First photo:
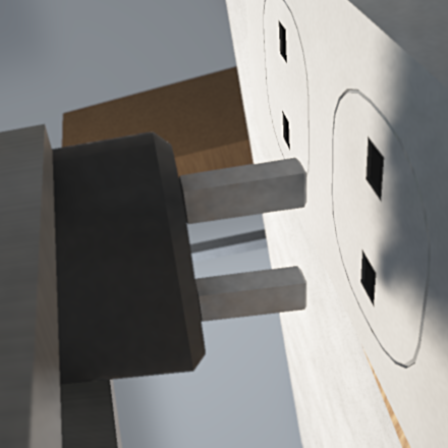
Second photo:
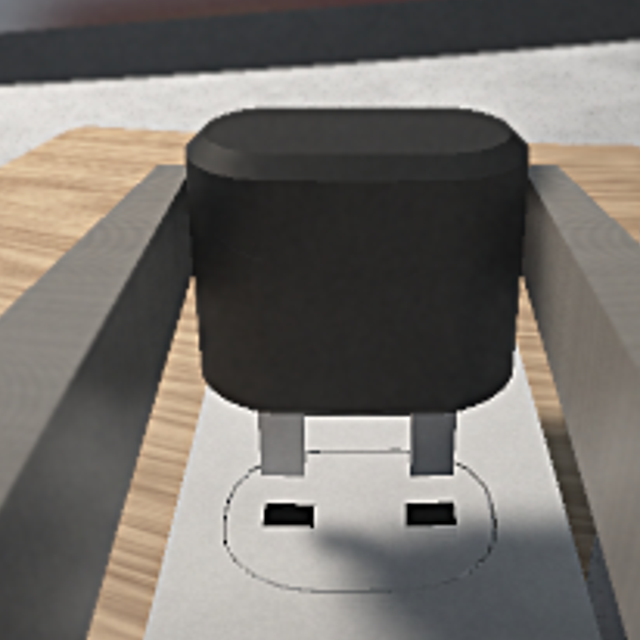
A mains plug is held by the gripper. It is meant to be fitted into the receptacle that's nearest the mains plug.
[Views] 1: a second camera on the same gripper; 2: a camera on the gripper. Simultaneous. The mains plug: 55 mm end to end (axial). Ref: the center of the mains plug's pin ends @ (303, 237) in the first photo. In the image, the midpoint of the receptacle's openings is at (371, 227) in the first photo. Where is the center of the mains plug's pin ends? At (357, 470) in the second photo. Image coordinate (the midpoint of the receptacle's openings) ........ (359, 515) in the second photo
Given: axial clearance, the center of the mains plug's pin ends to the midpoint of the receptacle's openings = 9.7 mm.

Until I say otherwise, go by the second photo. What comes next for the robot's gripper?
It's lined up and straight, so slide it straight in.
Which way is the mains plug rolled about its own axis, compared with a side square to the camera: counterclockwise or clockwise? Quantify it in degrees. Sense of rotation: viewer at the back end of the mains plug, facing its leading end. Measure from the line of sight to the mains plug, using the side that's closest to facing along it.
0 deg
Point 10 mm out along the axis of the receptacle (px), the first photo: (302, 236)
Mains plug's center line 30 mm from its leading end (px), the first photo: (112, 263)
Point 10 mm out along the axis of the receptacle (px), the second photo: (359, 469)
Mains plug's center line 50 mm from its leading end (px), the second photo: (357, 168)
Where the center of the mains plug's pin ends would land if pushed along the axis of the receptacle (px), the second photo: (357, 515)
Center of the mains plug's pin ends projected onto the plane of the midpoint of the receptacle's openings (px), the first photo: (370, 228)
